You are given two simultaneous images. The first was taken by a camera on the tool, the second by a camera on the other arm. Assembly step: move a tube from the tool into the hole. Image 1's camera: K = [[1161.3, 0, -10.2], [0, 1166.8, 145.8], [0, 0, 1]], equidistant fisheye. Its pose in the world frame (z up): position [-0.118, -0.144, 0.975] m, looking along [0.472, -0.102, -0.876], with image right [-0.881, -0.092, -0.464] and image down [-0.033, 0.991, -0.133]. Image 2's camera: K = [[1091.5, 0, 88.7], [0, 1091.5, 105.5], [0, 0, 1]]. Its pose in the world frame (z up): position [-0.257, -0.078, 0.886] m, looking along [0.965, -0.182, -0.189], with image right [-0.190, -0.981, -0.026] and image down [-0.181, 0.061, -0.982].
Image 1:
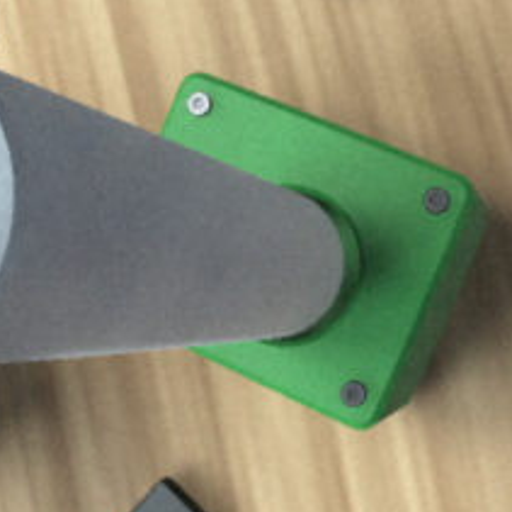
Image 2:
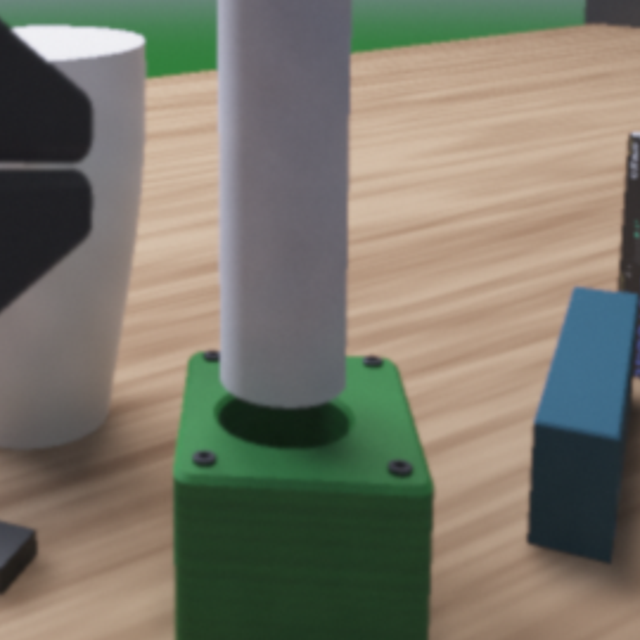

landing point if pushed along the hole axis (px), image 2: [282, 413]
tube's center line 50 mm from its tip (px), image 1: [170, 248]
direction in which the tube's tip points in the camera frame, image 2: [0.03, 0.98, 0.19]
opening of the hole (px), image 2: [283, 414]
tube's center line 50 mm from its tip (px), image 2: [283, 121]
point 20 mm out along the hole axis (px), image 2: [284, 315]
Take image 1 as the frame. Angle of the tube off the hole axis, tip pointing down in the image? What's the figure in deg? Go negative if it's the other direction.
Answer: -0.2
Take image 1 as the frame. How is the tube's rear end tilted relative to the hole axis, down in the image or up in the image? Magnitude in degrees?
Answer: down, 0.2°
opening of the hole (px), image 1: [285, 265]
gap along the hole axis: 7 mm
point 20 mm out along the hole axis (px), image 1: [254, 260]
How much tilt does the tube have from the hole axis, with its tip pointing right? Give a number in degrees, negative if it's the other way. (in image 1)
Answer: 0.1
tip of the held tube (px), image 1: [271, 263]
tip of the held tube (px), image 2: [282, 378]
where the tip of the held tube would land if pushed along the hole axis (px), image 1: [281, 265]
